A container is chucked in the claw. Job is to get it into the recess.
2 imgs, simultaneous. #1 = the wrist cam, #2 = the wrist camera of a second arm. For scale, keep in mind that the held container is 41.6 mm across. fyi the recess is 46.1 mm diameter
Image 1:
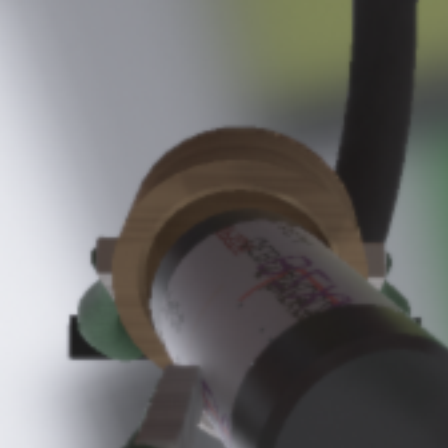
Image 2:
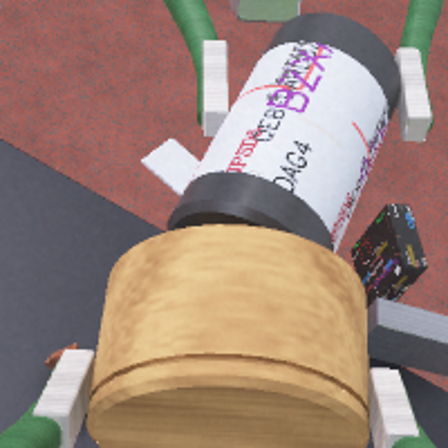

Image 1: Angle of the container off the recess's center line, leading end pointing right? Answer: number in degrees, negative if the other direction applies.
-18

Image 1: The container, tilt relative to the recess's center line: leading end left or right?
Left

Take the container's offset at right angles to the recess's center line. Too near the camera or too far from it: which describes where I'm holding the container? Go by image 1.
Too near the camera.
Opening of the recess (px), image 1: (242, 284)
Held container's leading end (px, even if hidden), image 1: (240, 293)
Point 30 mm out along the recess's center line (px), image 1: (239, 335)
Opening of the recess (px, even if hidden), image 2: (238, 302)
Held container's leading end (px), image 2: (240, 265)
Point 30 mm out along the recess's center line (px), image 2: (245, 202)
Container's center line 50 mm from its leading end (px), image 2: (306, 130)
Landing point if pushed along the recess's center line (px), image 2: (237, 307)
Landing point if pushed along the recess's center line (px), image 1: (242, 274)

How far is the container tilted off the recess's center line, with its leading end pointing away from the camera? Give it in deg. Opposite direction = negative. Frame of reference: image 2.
-1
